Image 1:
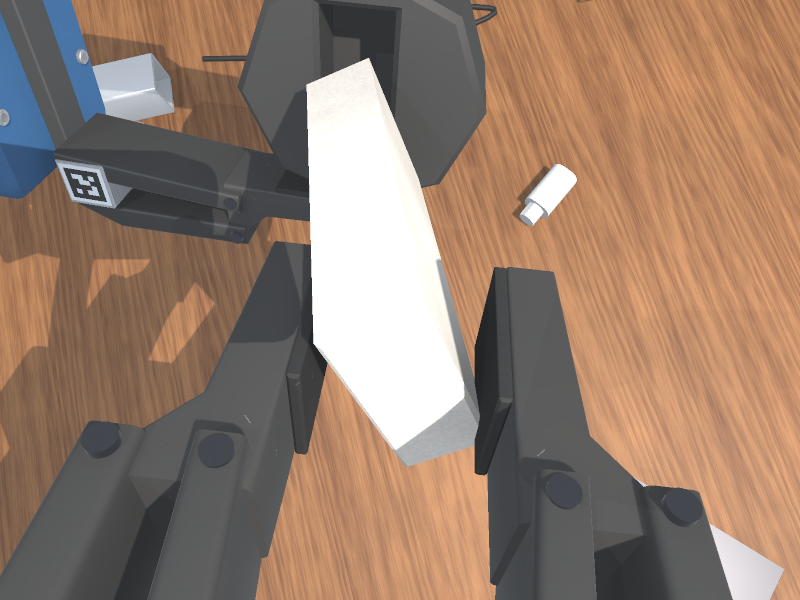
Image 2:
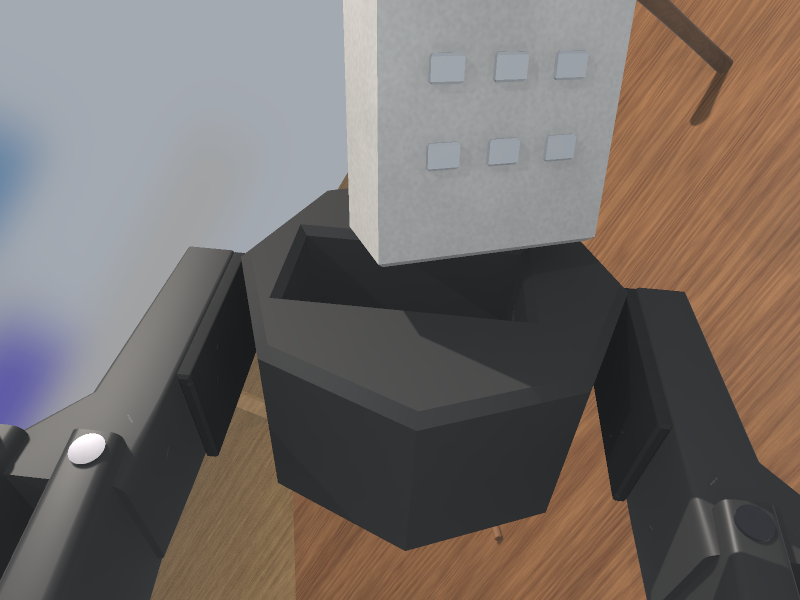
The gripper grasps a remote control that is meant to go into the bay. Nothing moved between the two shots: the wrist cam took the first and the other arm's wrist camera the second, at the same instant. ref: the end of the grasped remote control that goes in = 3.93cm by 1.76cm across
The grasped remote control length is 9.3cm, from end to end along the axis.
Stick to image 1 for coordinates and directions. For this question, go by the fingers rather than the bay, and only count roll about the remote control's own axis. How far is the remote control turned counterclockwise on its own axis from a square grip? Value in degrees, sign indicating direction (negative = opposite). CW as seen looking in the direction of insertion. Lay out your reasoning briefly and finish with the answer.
Across its tip, its midline runs from [340, 144] to [392, 123]
Square in the fingers, that would run from [338, 133] to [394, 133]
So it's rolled about 25° counterclockwise
Answer: +25
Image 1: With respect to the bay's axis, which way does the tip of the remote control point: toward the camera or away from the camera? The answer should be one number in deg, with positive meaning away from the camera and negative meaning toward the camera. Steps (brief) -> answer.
Tip at [366, 133]
50 mm back along its center line: [385, 242]
If it were straight, that would be at [337, 249]
The difference has a component of 16.6 px toward the camera
At about 3.43 px/mm, that's 16.6 / 3.43 = 4.8 mm
Its back end leans asin(4.8 / 50) = 6° that way, so its tip points away from the camera
Answer: +6
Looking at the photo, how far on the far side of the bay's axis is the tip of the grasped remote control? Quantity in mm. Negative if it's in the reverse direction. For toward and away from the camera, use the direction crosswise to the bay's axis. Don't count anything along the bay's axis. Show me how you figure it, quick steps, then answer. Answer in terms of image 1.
Image 1: tip at [366, 133], bay at [355, 88]
Image 2: tip at [469, 236], bay at [408, 269]
Let g be the gap along the axis, d the offset away from image 1's camera, and s the offset to the right in image 1
s ≈ 6.3 mm
In image 1 it looks 10.3 mm out along the axis: 0.46 g + 0.89 d - 0.04 s = 10.3
In image 2 it looks 6.4 mm out along the axis: 0.8 g - 0.17 d + 0.58 s = 6.4
Solving: g = 5.4 mm, d = 9.1 mm
Answer: +9.1
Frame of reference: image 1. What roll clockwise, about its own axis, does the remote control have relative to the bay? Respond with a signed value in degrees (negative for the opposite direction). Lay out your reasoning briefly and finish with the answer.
Across its tip, its midline runs from [340, 144] to [392, 123]
Matched to the bay, that would run from [338, 133] to [394, 133]
So it's rolled about 24° counterclockwise
Answer: -24
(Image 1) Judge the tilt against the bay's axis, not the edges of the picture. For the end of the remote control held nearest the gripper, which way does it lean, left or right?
right
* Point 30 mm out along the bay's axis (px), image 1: [337, 146]
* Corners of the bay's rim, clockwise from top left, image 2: [306, 229], [521, 248], [529, 316], [280, 293]
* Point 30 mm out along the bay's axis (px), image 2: [418, 104]
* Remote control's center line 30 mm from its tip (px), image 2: [482, 53]
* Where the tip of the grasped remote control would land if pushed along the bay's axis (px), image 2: [466, 261]
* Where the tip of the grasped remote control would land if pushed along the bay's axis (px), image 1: [368, 124]
